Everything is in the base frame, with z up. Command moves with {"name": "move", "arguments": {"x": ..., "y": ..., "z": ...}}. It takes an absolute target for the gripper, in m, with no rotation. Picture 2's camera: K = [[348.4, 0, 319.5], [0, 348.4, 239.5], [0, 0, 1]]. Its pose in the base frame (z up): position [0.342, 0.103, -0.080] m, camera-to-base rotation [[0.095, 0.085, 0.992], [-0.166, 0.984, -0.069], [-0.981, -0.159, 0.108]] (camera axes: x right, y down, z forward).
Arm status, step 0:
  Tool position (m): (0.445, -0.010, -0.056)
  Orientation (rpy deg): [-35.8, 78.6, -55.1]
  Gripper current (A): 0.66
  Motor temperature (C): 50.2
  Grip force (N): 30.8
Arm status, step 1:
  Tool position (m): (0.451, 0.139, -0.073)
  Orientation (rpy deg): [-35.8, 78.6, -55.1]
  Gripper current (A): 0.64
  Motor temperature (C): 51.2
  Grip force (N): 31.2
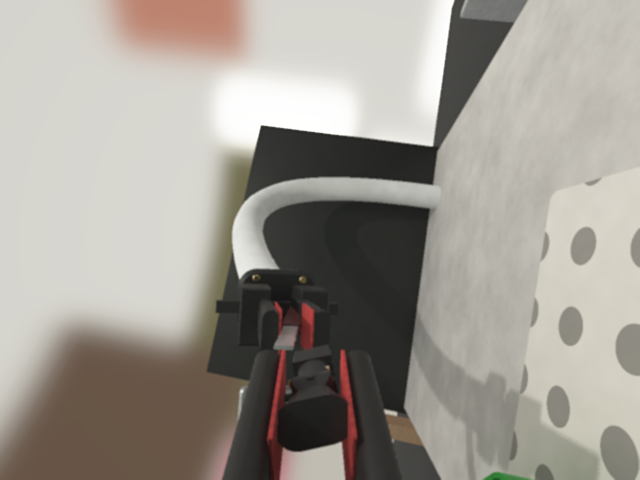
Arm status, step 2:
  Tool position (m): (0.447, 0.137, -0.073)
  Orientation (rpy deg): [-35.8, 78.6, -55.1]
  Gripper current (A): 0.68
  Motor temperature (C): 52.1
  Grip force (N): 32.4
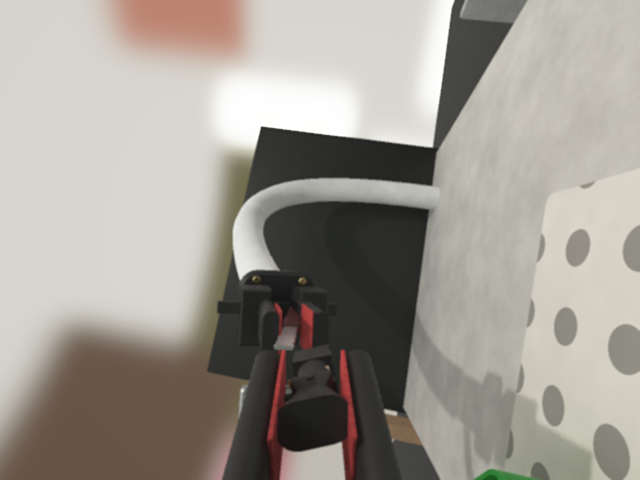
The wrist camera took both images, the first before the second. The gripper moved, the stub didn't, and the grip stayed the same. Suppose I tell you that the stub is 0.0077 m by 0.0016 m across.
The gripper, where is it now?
(0.447, 0.137, -0.073)

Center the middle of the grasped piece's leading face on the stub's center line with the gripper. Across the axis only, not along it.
{"name": "move", "arguments": {"x": 0.446, "y": 0.137, "z": -0.061}}
